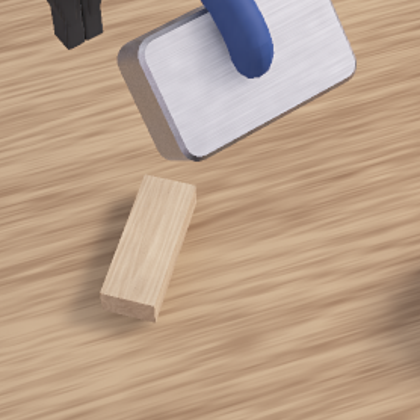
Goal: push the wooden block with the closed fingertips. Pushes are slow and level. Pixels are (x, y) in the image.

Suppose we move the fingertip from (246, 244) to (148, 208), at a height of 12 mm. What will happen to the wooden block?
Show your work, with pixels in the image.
In the image, it goes mostly left.
The center of mass is at (150, 246). Projected to the push's height, it's at (149, 242).
The push's line passes above the center of mass.
Pushing left, above the center of mass, turns it counterclockwise.
Answer: It slides, and turns counterclockwise by about 40° (seen from above).
